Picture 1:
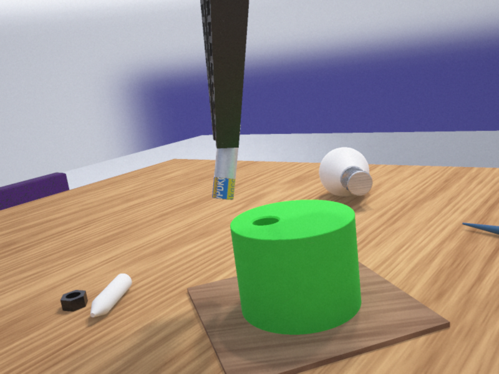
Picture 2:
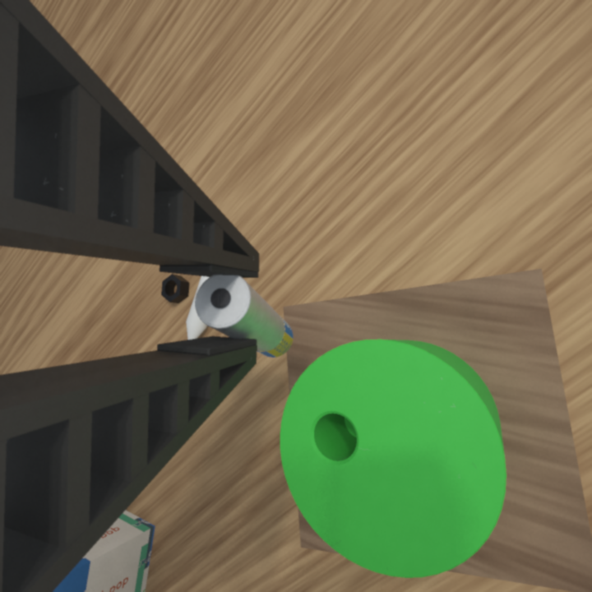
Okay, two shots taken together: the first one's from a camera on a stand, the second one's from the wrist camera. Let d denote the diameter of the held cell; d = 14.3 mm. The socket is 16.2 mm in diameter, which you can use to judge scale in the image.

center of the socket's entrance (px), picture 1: (265, 220)
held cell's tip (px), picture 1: (222, 198)
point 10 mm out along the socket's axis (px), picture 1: (263, 204)
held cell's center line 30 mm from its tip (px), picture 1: (227, 153)
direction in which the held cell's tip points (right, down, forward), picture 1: [-0.10, 1.00, 0.02]
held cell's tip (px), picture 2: (274, 338)
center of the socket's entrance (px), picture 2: (333, 437)
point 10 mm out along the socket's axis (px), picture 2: (322, 444)
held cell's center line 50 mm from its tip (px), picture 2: (221, 299)
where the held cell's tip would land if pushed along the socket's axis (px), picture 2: (285, 338)
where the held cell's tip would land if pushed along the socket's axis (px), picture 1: (224, 211)

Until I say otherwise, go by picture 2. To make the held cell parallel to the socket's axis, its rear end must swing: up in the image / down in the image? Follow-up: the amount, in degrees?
down, 6°

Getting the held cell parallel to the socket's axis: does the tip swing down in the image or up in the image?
up

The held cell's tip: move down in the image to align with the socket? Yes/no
yes

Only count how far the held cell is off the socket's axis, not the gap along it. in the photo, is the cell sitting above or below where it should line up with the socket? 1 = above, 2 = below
1

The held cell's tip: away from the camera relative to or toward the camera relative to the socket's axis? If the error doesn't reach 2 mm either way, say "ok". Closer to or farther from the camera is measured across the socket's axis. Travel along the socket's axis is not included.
away

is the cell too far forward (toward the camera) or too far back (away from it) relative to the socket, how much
too far back, 10.0 mm

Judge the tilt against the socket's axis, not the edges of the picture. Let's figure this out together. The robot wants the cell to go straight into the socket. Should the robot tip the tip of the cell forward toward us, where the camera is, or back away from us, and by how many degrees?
Forward toward us, 17 degrees.

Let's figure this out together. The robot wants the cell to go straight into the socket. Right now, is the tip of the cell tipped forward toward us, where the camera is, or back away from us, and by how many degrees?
Back away from us, 17 degrees.

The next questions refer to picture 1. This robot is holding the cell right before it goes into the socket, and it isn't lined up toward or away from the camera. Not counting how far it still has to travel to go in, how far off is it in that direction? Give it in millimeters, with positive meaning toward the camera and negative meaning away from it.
-31.0 mm

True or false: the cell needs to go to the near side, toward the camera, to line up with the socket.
True
